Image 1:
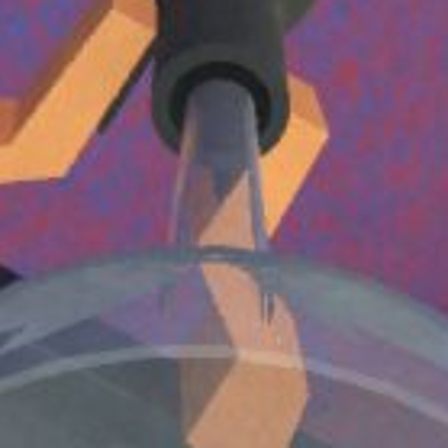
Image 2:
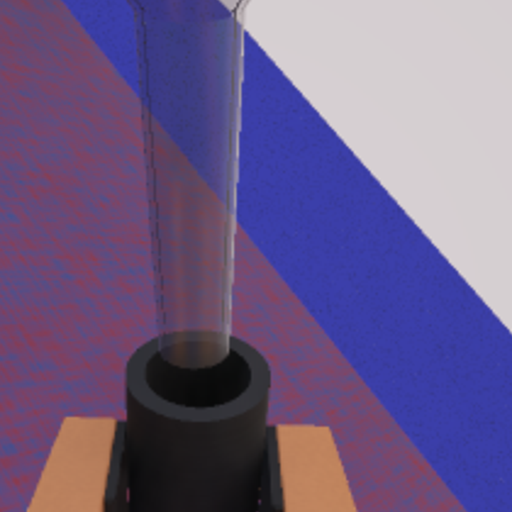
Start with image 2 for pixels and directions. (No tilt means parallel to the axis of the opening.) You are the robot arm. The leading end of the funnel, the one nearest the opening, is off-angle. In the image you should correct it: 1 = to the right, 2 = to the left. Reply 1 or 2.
2
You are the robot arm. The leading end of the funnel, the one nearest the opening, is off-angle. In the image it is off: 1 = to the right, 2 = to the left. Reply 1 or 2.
1
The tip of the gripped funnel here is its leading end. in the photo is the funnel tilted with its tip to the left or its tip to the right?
right
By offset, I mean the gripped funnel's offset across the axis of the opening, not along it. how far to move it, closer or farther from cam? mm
closer, 1.0 mm
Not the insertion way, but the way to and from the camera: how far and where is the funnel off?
1.0 mm too far from the camera
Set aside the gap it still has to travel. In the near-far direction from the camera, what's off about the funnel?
It's too far from the camera.
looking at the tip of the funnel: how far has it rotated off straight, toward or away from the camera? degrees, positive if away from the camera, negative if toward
-1.8°
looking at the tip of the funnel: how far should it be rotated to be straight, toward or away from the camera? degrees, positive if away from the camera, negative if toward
+1.8°
